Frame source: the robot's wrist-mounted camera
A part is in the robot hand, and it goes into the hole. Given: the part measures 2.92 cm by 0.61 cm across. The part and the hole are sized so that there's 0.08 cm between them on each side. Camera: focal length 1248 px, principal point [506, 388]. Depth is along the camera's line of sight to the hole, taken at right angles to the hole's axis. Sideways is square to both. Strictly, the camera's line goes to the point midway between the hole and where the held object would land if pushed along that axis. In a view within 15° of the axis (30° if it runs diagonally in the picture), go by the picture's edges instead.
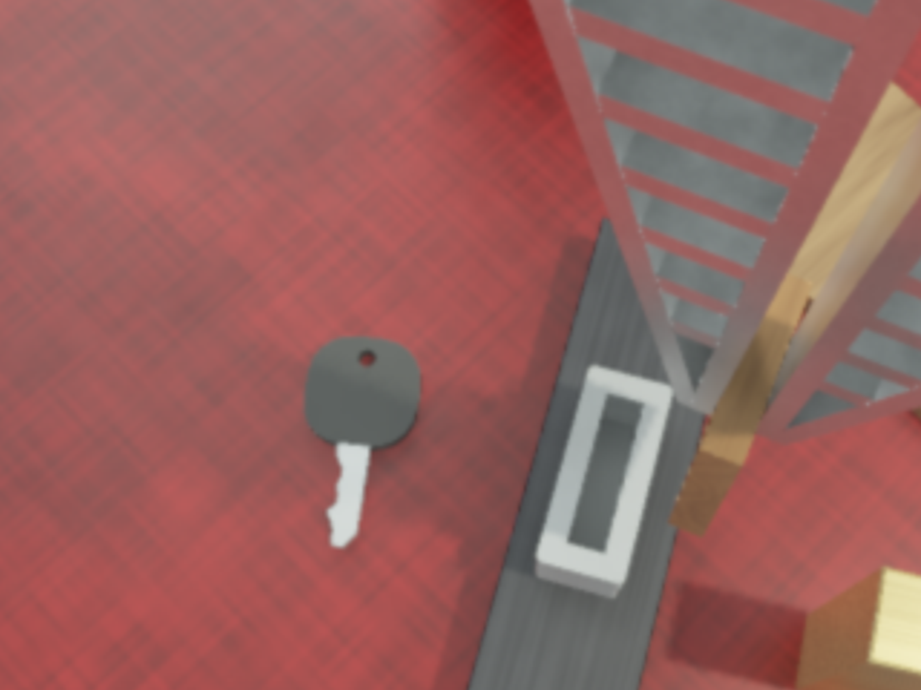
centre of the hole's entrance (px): [606, 471]
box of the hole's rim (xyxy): [565, 392, 645, 554]
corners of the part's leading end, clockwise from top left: [728, 370], [762, 383], [702, 538], [667, 523]
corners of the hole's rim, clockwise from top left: [606, 392], [645, 402], [605, 554], [565, 543]
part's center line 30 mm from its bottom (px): [745, 388]
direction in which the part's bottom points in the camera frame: [0.01, 0.35, 0.94]
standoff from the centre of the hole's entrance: 28.8 mm
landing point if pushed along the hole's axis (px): [691, 493]

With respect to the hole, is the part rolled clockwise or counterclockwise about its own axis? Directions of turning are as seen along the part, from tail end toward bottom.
clockwise

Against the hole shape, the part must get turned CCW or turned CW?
CCW

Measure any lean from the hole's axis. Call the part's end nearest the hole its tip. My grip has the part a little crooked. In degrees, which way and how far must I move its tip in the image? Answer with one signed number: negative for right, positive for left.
2°

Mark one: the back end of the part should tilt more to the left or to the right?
right

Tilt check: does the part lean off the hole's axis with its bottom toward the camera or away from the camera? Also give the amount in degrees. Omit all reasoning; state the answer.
toward, 2°

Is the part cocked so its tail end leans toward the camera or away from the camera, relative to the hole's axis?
away

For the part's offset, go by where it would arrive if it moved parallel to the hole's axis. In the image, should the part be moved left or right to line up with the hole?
Left
